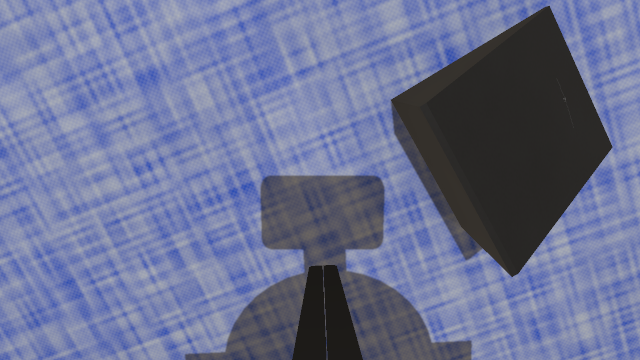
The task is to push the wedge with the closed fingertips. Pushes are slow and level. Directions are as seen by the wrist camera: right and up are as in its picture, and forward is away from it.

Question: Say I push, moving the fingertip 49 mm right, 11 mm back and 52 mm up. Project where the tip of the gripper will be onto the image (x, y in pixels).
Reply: [500, 90]

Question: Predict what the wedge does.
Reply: It slides, and turns clockwise by about 35° (seen from above).
